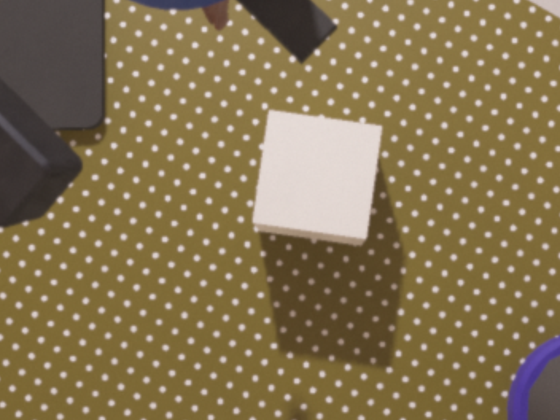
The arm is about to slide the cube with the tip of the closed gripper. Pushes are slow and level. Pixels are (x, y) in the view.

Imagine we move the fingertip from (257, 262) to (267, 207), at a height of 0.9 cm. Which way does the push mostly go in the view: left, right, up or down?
up

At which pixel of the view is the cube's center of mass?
(317, 181)

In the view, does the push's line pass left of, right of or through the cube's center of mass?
Left of it

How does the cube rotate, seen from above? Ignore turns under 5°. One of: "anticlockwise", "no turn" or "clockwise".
clockwise
